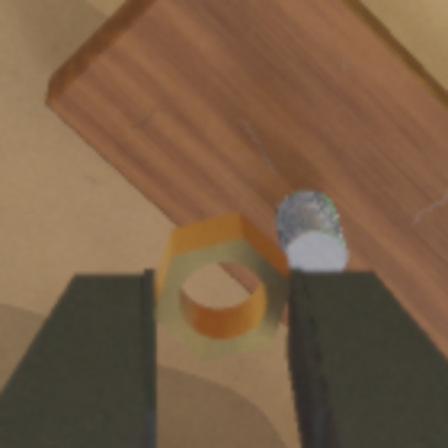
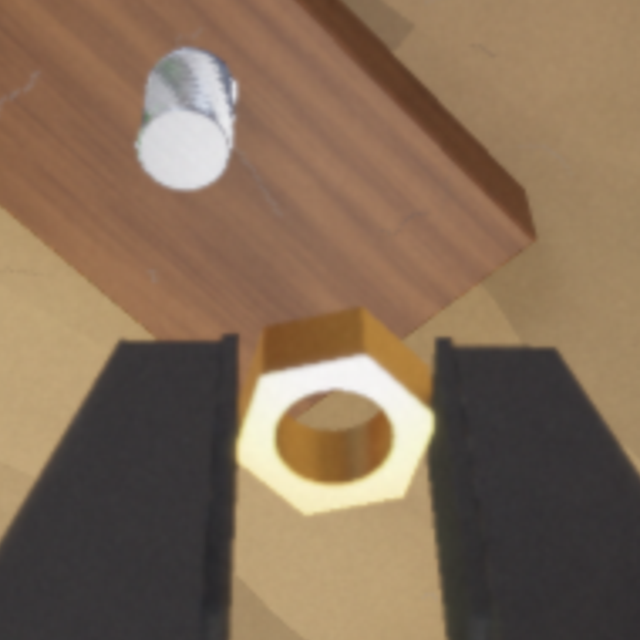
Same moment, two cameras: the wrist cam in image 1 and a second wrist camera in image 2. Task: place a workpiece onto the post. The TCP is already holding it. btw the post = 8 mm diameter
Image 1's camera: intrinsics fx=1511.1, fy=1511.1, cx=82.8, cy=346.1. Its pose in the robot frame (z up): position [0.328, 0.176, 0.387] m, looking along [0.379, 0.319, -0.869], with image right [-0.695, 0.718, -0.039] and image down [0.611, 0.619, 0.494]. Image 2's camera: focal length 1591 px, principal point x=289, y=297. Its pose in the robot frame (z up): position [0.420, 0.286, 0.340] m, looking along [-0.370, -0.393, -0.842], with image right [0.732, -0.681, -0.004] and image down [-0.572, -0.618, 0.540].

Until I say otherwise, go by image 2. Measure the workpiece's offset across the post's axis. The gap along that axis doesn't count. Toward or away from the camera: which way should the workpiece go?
Toward the camera
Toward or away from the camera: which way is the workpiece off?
Away from the camera
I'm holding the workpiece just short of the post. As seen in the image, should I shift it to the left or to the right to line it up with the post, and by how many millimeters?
To the left, 13 mm
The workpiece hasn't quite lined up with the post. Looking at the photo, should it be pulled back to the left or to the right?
It should be pulled back to the left.
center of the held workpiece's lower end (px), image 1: x=220, y=271
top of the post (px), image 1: x=314, y=259
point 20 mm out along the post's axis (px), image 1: x=331, y=340
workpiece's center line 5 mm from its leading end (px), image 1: x=221, y=293
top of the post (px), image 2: x=183, y=150
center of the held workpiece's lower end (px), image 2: x=332, y=383
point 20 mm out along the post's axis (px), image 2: x=167, y=277
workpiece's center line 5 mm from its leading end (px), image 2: x=333, y=423
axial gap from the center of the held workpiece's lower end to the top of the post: 20 mm
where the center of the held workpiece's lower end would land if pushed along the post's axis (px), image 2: x=328, y=244
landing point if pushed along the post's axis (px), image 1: x=213, y=193
